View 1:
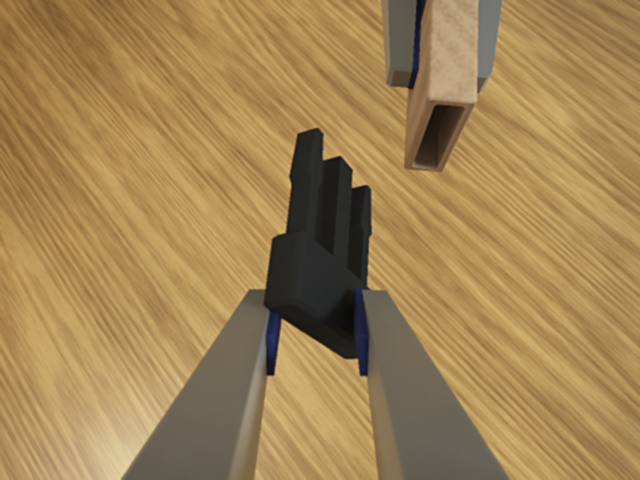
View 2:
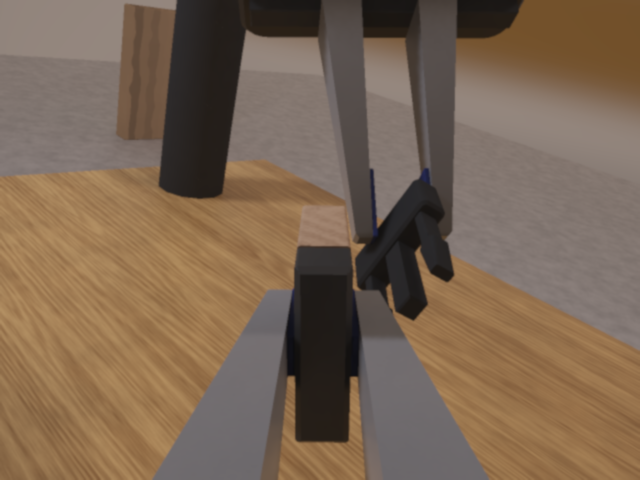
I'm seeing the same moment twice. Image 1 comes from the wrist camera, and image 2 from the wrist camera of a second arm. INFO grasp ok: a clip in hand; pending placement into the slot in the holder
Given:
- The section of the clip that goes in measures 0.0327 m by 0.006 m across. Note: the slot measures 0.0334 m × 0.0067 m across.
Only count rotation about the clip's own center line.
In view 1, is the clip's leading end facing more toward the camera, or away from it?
Away

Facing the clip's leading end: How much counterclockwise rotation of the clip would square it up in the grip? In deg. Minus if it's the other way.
+30

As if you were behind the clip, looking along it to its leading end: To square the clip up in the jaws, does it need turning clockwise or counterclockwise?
Clockwise

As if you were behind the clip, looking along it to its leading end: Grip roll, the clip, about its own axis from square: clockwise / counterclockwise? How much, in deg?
30° counterclockwise
